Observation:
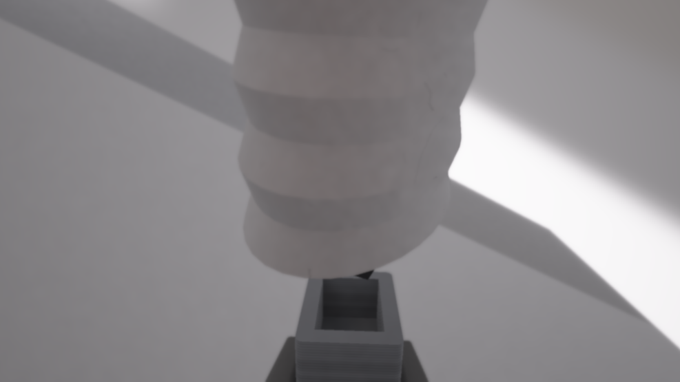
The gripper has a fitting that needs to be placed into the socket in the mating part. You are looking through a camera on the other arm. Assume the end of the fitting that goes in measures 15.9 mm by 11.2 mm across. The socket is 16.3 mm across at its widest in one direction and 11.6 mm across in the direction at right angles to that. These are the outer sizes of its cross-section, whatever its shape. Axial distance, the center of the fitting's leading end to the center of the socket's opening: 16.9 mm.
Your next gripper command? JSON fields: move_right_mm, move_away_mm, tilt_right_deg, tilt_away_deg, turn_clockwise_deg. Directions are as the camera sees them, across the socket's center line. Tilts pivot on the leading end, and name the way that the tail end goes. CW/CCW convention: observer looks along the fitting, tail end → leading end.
{"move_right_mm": -0.4, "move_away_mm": 11.4, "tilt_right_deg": -2, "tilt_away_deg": 9, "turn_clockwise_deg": -20}
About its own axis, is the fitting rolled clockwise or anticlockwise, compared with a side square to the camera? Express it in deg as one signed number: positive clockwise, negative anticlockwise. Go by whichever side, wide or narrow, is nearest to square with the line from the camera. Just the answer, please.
18
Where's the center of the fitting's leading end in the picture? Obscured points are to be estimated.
[354, 247]
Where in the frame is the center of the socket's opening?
[350, 301]
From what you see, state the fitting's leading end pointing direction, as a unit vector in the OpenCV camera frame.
[-0.06, 0.90, 0.43]
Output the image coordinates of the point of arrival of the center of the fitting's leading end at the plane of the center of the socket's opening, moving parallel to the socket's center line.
[351, 344]
